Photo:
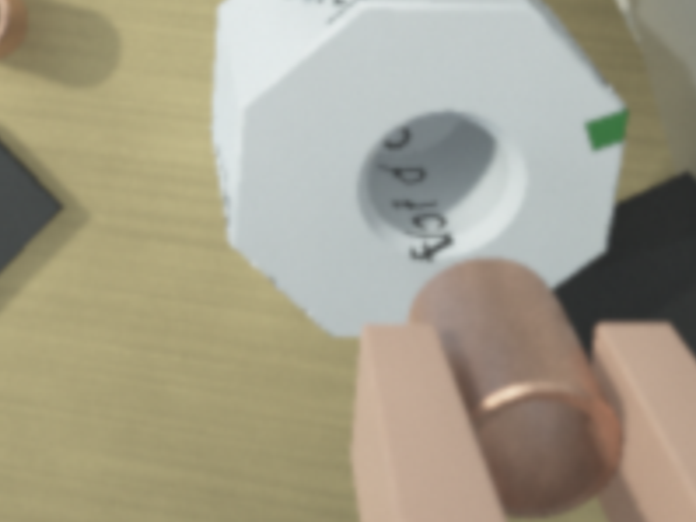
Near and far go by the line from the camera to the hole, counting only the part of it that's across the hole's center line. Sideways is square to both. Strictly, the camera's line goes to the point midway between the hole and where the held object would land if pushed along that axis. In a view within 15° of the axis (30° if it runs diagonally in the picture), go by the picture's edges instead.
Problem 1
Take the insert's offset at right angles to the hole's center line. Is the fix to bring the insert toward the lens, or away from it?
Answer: Toward the lens, 1 mm.

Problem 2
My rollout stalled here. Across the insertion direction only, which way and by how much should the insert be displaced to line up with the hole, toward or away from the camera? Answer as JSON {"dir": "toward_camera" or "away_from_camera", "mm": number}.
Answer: {"dir": "toward_camera", "mm": 1}

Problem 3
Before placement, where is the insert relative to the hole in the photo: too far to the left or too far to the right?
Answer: It's too far to the left.

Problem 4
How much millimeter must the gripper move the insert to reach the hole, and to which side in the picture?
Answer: 2 mm to the right

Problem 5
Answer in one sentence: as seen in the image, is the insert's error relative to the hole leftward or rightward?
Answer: Its error is leftward.
